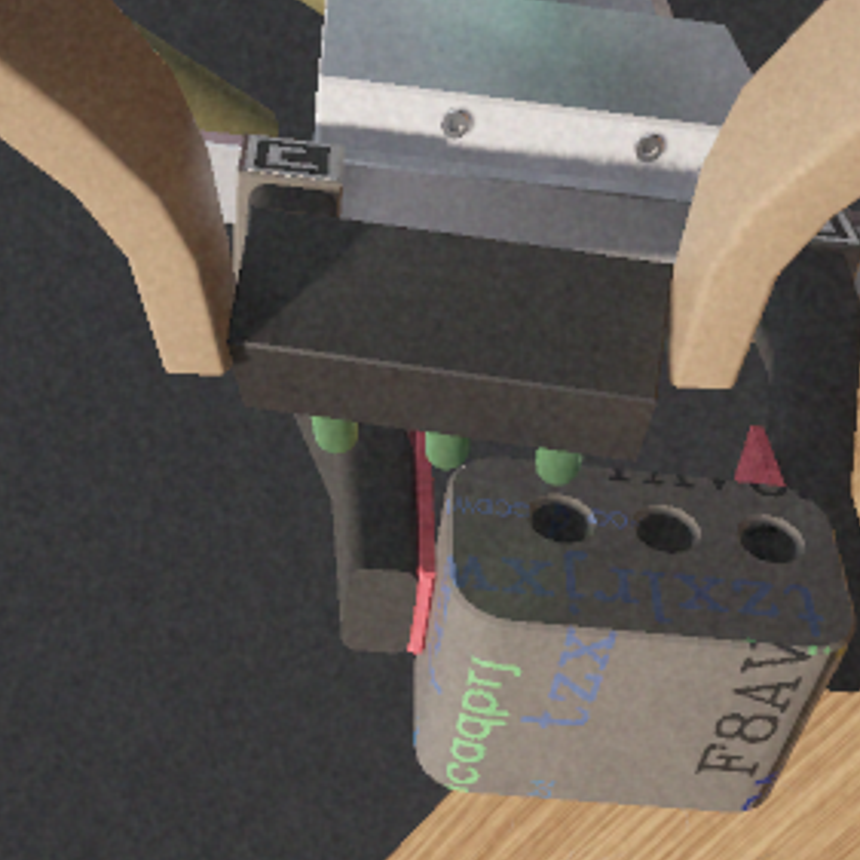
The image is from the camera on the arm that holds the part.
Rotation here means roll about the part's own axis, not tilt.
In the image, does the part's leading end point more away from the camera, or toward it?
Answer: away

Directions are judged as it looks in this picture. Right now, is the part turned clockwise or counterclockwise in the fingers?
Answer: clockwise
